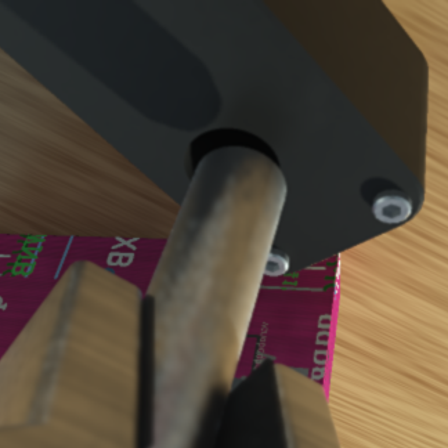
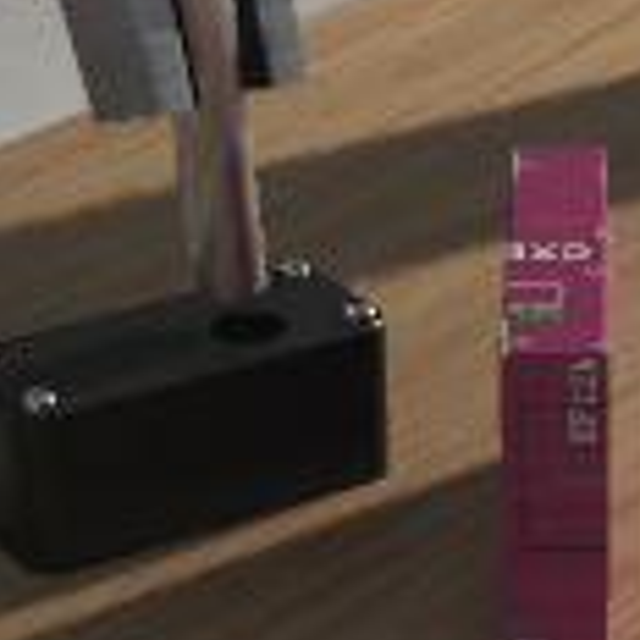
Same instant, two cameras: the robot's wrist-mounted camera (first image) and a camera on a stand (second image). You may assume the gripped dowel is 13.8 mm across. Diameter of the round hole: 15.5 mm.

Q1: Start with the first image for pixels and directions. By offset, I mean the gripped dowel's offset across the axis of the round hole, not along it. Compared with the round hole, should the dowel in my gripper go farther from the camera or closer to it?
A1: It should go farther from the camera.
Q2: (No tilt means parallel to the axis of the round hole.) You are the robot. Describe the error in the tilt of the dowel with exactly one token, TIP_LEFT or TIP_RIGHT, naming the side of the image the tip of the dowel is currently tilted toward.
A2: TIP_RIGHT
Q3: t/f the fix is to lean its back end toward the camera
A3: false
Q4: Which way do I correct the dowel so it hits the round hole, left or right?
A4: left
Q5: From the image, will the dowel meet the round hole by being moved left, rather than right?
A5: Yes
